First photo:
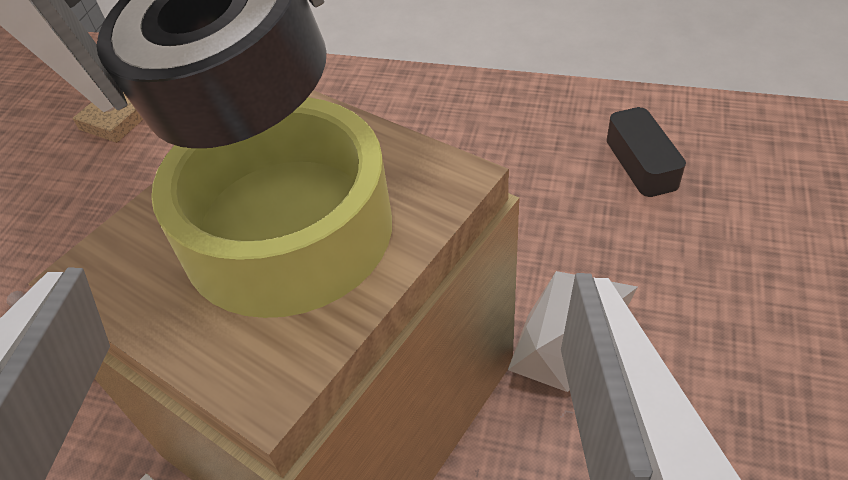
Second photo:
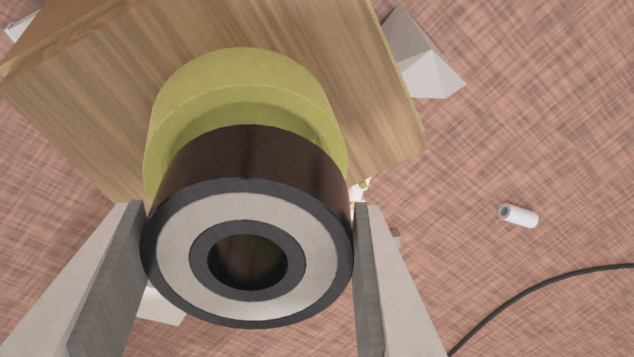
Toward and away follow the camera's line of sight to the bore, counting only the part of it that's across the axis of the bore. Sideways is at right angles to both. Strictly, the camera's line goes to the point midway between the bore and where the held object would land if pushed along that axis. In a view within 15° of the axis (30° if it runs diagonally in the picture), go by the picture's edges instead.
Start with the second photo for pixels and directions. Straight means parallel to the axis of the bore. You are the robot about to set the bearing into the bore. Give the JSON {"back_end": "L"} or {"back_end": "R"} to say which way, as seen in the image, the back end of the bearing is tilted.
{"back_end": "L"}

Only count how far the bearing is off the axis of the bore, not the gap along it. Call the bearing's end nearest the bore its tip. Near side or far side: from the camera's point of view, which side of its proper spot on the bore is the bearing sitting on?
Near side

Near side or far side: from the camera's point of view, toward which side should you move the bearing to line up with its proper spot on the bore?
Far side

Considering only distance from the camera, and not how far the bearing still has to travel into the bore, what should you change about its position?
Move it farther from the camera

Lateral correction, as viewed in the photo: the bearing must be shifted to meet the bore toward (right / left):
Left

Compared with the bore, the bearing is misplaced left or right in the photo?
Right
